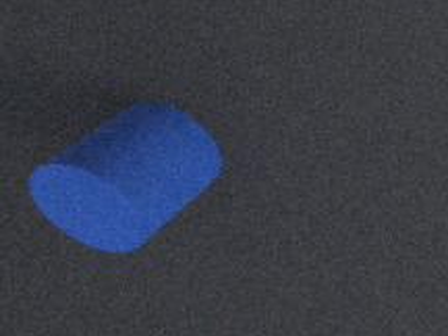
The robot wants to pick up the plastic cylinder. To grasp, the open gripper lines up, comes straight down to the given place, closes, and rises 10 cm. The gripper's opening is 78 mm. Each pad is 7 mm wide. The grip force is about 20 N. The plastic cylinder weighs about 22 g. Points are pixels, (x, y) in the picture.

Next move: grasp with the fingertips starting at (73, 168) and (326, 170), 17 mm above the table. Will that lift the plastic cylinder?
Yes
